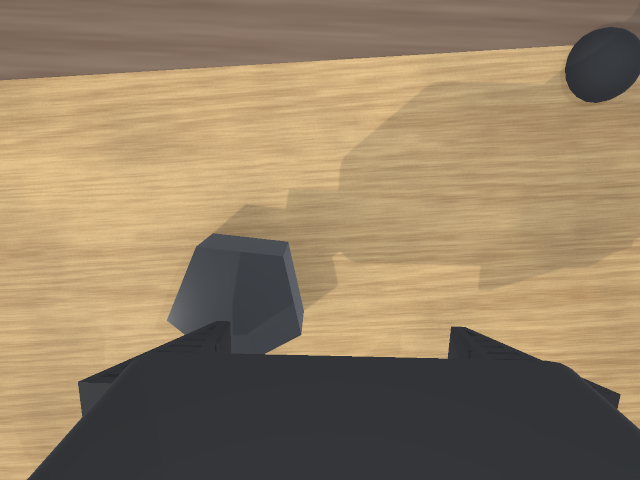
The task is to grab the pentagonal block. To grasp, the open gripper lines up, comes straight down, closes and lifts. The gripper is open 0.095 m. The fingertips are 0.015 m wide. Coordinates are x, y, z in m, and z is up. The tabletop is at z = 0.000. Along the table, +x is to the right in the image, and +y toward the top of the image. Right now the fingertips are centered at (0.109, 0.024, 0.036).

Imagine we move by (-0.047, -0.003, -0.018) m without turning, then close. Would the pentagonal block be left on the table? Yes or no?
No
